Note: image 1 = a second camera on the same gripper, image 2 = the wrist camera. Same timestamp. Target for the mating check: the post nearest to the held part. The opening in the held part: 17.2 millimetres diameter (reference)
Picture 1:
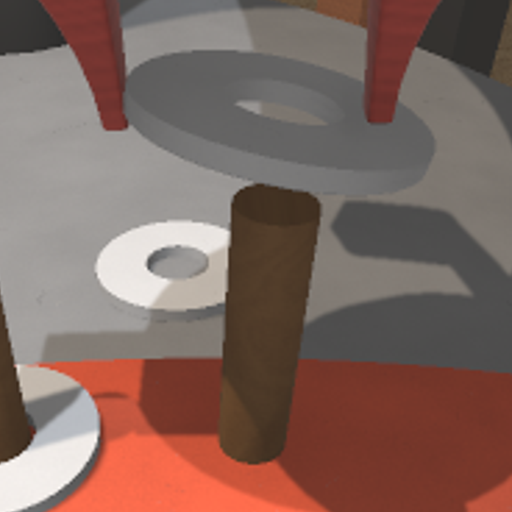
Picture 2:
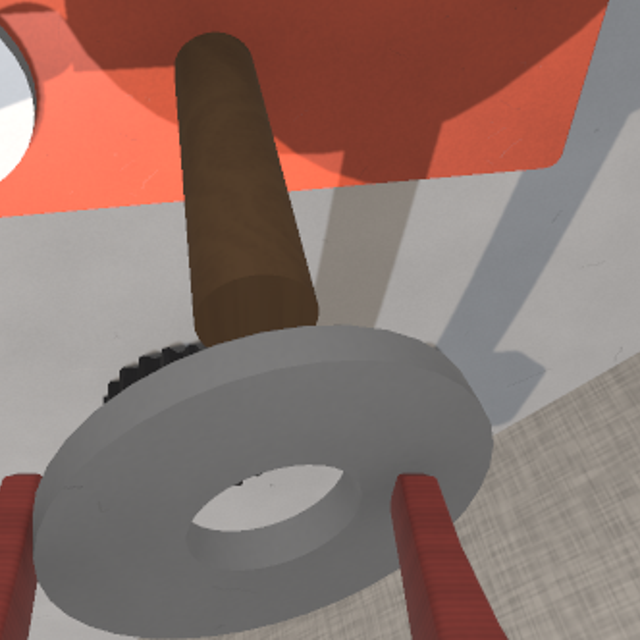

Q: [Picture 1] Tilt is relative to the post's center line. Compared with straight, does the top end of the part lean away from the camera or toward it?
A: away
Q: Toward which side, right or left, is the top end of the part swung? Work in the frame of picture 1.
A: right
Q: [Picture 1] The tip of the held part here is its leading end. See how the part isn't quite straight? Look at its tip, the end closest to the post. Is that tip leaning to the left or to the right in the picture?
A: Left
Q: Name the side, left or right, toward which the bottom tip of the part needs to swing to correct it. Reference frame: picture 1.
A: right
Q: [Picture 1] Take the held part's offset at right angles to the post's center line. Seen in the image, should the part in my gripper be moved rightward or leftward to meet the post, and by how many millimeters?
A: Rightward, 1.0 mm
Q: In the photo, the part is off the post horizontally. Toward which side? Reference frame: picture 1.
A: The left side
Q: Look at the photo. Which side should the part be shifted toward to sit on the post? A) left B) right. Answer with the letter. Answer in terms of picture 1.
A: B
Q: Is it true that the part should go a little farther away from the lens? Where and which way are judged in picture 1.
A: Yes
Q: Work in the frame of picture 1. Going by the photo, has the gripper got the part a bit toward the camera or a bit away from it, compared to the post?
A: A bit toward the camera, 4.4 mm.
